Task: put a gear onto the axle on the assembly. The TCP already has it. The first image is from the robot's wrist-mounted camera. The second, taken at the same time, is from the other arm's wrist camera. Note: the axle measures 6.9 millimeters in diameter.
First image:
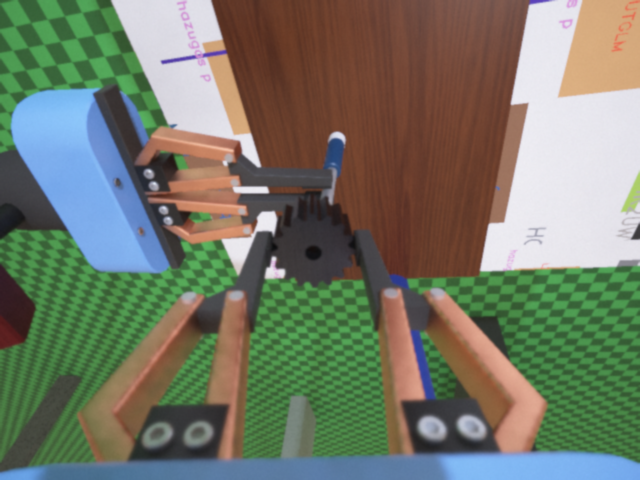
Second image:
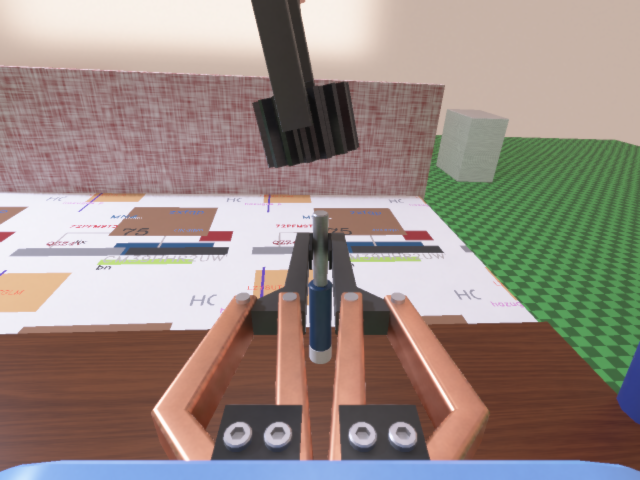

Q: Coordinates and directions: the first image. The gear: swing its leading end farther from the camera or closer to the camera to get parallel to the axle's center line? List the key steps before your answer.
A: Leading end at (313, 229)
20 mm back along its center line: (313, 248)
If it were straight, that would be at (307, 256)
The difference has a component of 7.7 px closer to the camera
At about 1.66 px/mm, that's 7.7 / 1.66 = 4.6 mm
Its tail end leans asin(4.6 / 20) = 13° that way, so its leading end points farther from the camera
Answer: Closer
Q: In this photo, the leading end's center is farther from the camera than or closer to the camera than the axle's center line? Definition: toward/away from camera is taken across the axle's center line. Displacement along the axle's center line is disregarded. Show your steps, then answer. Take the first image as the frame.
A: The first image: leading end at (313, 229), axle at (325, 204)
The second image: leading end at (313, 156), axle at (320, 212)
Let g be the gap along the axis, d the offset away from the first image's camera, and s the offset to the right in the first image
s ≈ -4.1 mm
In the first image it looks 12.8 mm out along the axis: 0.57 g + 0.82 d + 0.01 s = 12.8
In the second image it looks 22.1 mm out along the axis: 0.92 g - 0.08 d + 0.38 s = 22.1
Solving: g = 25.5 mm, d = -2.1 mm
Answer: Closer
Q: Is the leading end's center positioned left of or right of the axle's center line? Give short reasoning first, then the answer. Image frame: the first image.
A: Leading end at (313, 229), axle at (325, 204)
Gap along the axis ≈ 25.5 mm
Pushed straight on, it lands at (318, 200)
Its miss has a component of 7.6 px left
Scale that way ≈ 1.83 px/mm
Offset = 7.6 / 1.83 = 4.2 mm
Answer: Left
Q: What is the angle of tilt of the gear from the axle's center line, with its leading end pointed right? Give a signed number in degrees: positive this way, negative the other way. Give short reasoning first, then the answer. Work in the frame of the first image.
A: Leading end at (313, 229)
20 mm back along its center line: (313, 248)
If it were straight, that would be at (307, 256)
The difference has a component of 4.3 px right
At about 2.24 px/mm, that's 4.3 / 2.24 = 1.9 mm
Its tail end leans asin(1.9 / 20) = 5° that way, so its leading end points left
Answer: -5
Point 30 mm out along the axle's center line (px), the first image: (319, 239)
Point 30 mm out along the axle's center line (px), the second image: (320, 143)
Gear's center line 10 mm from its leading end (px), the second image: (307, 130)
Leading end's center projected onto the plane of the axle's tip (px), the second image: (313, 216)
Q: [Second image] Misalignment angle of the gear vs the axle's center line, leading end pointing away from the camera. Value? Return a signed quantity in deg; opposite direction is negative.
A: -9
